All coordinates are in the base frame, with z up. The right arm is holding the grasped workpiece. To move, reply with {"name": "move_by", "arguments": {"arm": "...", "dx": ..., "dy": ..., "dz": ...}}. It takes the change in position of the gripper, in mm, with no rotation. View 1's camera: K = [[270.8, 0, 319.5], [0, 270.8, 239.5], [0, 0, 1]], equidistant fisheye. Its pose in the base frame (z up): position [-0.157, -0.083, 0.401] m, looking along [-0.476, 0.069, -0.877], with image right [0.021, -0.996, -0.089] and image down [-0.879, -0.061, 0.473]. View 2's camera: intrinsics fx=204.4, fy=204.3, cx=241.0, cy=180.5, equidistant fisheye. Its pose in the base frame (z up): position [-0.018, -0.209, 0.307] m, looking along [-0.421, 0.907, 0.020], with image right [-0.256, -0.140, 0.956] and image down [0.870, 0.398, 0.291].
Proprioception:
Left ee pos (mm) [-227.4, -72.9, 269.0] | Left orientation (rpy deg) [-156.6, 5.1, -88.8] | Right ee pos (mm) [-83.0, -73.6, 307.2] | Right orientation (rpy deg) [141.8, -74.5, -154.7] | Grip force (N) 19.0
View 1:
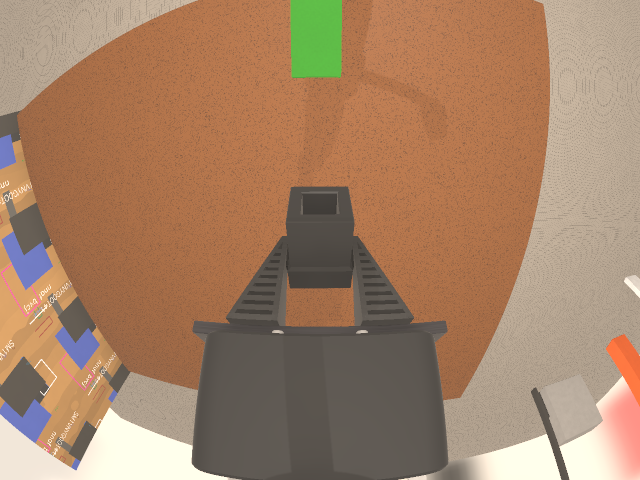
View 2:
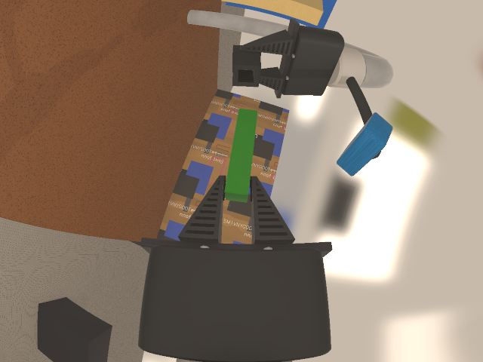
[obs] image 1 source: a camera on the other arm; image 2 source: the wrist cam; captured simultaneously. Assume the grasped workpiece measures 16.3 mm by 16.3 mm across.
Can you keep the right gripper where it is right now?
{"name": "move_by", "arguments": {"arm": "right", "dx": 0.0, "dy": 0.0, "dz": 0.0}}
